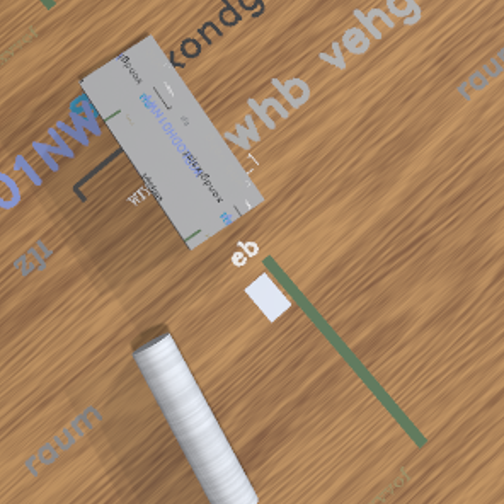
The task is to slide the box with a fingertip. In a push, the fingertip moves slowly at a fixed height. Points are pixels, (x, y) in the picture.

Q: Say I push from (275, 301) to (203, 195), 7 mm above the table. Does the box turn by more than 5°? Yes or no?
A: No
